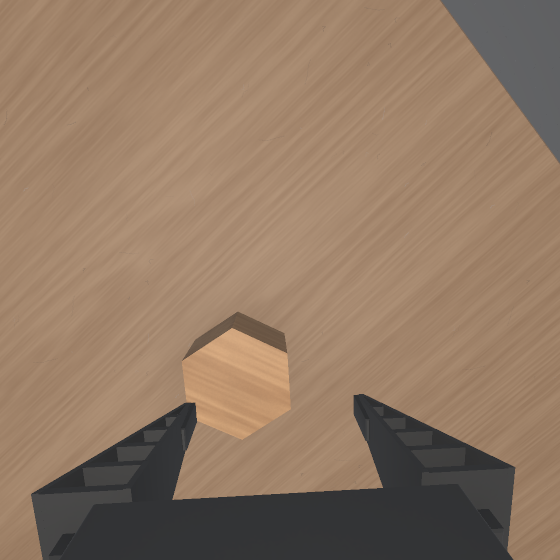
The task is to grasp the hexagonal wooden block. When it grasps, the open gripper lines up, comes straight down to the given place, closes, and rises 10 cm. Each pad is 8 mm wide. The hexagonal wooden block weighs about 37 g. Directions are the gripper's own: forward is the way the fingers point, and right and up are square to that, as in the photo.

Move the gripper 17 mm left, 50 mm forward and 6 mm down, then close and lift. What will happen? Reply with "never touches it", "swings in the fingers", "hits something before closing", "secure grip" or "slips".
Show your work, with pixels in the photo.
Open fingertips: (185, 372) and (299, 367)
Their height above the table: 6 mm
Way in: clear.
The fingers overlap it by 23 mm from their tips.
Width at the pads: 49 mm
Once gripped, the pads press on it head-on.
Weight: about 37 g
Center of mass: (239, 372), 3 mm horizontally from the middle of where it's gripped
The pads can hold that.
Answer: secure grip

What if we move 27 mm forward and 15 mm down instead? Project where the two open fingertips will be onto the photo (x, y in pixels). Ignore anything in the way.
(210, 409) and (339, 403)

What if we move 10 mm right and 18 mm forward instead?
(227, 388) and (365, 381)
